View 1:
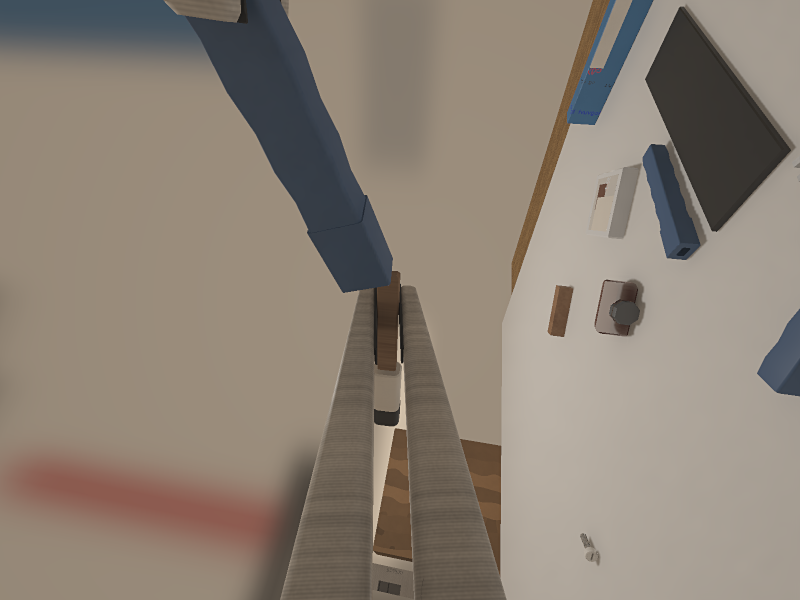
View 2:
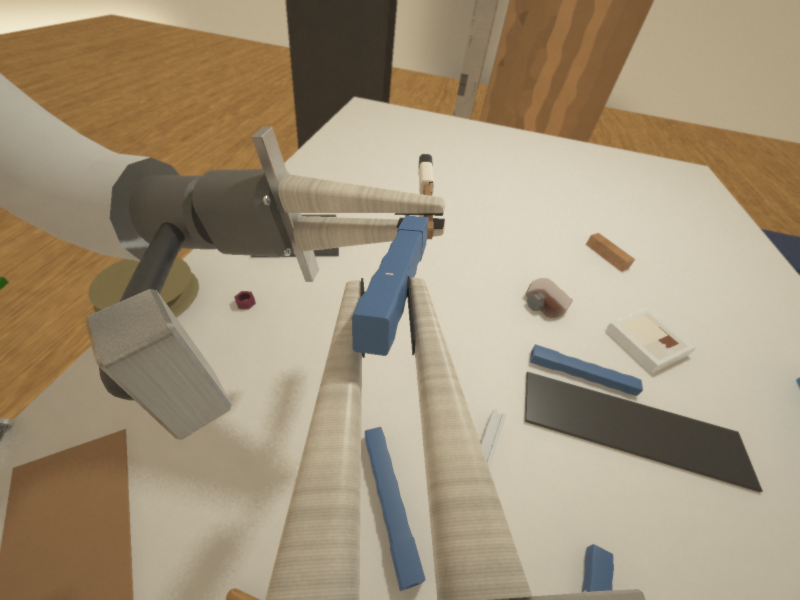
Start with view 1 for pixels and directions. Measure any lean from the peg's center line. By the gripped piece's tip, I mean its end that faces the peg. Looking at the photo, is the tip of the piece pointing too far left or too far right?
It's pointing too far right.
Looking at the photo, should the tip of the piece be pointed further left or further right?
It should be pointed further left.
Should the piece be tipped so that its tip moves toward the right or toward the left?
Its tip should move toward the left.
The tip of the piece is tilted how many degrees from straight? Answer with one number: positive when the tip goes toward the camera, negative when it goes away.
-7°
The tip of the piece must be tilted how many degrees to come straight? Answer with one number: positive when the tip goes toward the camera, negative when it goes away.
+7°
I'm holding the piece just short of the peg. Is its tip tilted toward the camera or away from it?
Away from the camera.
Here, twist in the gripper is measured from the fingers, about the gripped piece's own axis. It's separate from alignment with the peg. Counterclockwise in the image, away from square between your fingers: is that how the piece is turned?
No
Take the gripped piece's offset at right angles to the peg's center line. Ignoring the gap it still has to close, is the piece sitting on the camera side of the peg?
Yes
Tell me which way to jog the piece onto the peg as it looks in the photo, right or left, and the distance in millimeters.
Right, 6.1 millimeters
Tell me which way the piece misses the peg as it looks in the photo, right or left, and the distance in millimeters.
Left, 6.1 millimeters
